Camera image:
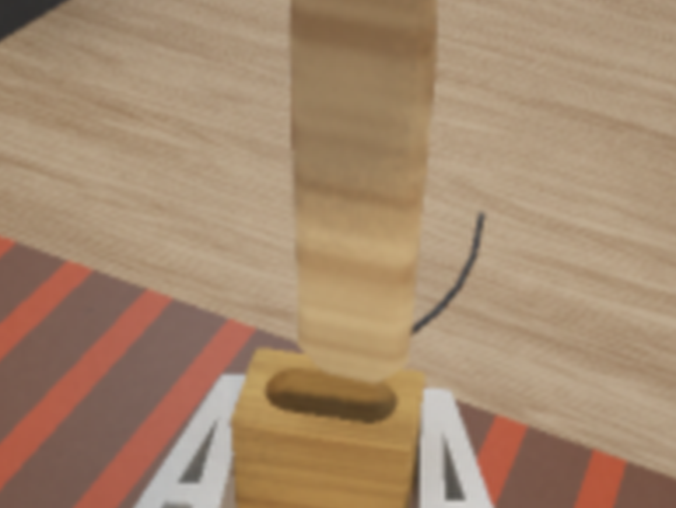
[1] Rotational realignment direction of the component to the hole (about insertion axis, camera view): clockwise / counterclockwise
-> counterclockwise
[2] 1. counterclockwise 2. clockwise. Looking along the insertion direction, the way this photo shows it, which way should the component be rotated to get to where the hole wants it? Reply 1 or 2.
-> 1
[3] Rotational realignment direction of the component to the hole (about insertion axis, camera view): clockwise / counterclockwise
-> counterclockwise
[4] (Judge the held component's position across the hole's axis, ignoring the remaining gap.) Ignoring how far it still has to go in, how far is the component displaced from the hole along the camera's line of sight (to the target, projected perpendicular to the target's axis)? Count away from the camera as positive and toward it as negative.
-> +4.0 mm
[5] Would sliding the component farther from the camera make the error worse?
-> Yes
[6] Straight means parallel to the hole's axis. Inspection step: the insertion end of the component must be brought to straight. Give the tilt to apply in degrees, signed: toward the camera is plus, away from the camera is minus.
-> 3.5°
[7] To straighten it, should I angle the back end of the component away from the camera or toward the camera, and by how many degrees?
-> Away from the camera, 3.5 degrees
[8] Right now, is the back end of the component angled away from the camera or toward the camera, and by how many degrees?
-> Toward the camera, 3.5 degrees
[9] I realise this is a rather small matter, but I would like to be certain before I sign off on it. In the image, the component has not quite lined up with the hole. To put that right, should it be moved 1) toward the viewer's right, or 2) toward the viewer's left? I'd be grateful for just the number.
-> 2
